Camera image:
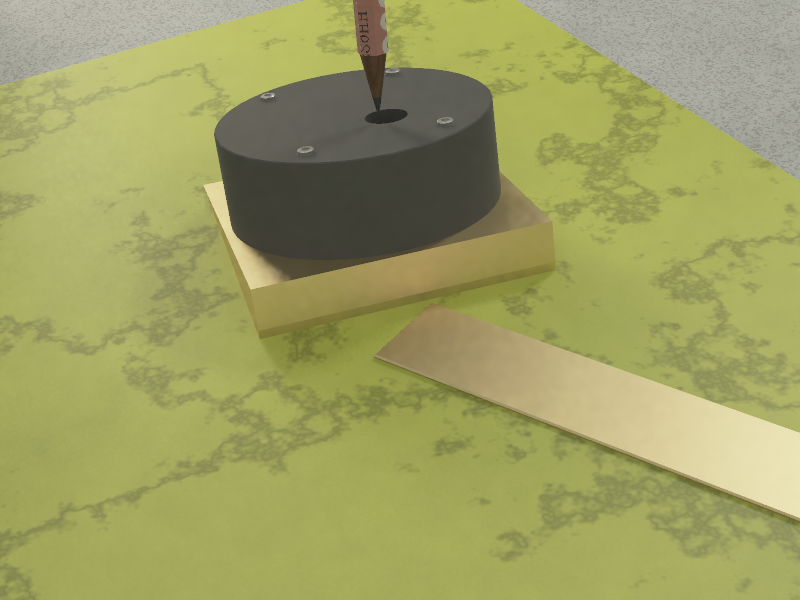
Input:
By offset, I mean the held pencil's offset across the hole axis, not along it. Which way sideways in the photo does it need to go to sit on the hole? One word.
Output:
right

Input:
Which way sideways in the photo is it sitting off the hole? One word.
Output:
left

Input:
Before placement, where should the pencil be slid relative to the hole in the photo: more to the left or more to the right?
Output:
It should be slid more to the right.

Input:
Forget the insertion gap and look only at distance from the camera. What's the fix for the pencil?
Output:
Move it away from the camera.

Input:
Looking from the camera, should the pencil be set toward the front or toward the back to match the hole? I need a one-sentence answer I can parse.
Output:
It should be set toward the back.

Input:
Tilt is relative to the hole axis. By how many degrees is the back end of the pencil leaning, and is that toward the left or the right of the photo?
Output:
3°, toward the right.
